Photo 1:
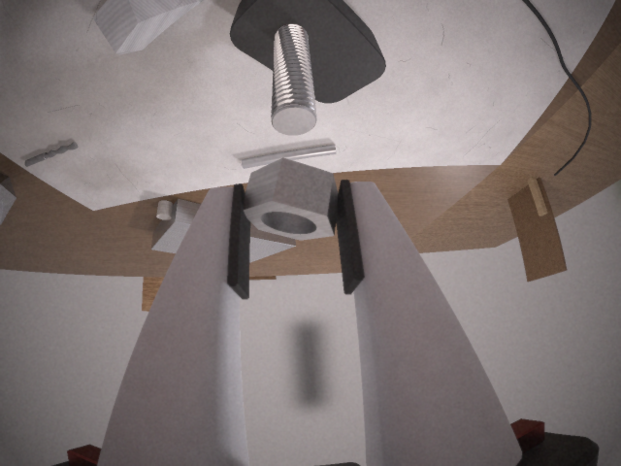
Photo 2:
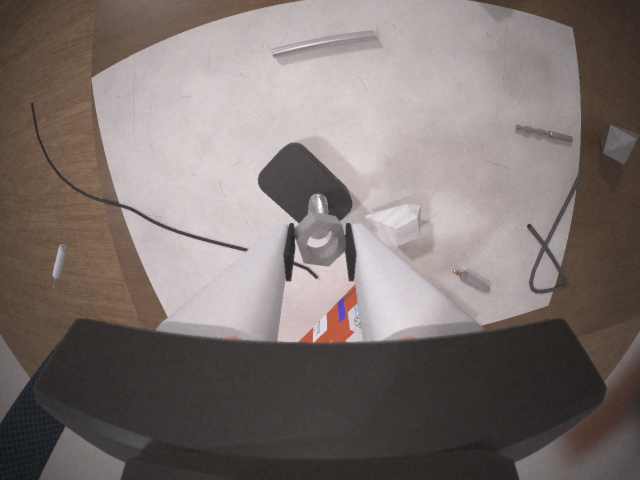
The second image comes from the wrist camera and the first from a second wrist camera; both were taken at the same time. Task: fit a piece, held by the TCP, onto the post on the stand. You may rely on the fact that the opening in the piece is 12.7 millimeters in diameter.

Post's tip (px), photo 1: (294, 122)
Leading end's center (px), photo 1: (296, 184)
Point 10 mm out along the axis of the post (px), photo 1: (295, 153)
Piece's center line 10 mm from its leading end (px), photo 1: (288, 223)
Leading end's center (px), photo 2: (317, 234)
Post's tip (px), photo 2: (317, 228)
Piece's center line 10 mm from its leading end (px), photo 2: (322, 244)
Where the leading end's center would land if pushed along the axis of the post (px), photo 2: (317, 220)
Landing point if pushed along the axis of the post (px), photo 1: (294, 132)
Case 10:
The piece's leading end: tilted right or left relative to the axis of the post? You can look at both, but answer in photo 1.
Right
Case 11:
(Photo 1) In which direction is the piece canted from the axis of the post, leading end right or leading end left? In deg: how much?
Right, 12.5 deg
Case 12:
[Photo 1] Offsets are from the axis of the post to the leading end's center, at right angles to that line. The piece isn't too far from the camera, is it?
Yes, it is.
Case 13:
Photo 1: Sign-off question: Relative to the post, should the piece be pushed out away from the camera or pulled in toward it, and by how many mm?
In toward the camera, 4.3 mm
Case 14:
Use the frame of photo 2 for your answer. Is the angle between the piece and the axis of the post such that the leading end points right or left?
Left
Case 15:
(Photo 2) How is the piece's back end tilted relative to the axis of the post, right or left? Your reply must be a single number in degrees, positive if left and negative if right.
-12.5
